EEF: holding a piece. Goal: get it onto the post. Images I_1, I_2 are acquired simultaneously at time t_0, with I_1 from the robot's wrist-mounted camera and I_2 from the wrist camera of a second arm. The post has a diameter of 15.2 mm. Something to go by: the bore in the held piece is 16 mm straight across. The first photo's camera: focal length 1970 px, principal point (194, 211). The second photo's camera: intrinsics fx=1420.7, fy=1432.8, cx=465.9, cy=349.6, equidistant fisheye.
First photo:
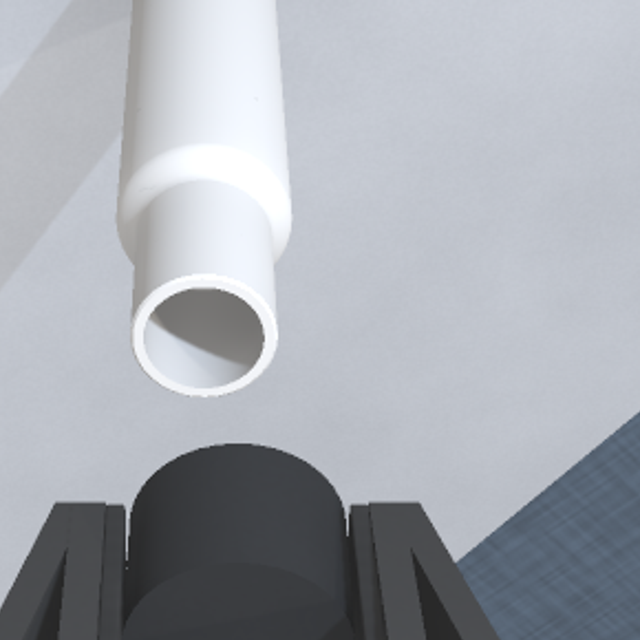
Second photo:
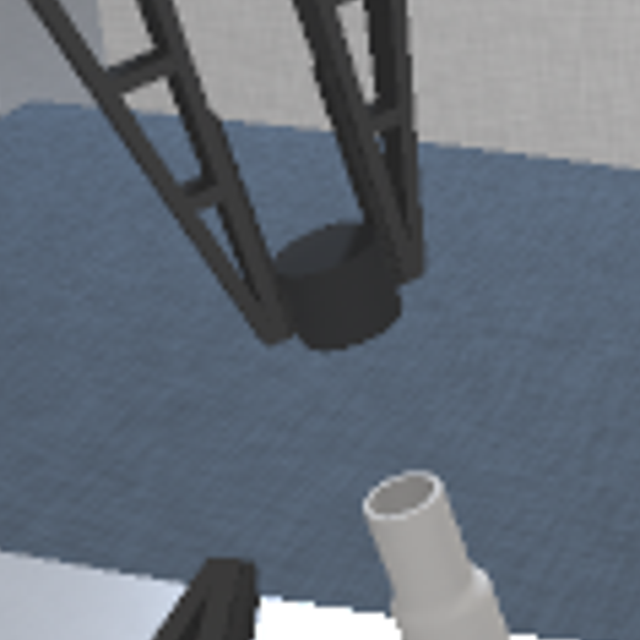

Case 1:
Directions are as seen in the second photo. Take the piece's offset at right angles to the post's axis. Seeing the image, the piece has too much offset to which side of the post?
The right
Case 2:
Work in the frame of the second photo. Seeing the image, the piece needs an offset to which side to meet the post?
The left
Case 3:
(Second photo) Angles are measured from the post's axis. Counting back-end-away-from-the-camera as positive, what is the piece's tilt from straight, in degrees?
-2.4 degrees
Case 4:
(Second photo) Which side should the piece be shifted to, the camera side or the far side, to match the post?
The camera side, 4 mm.
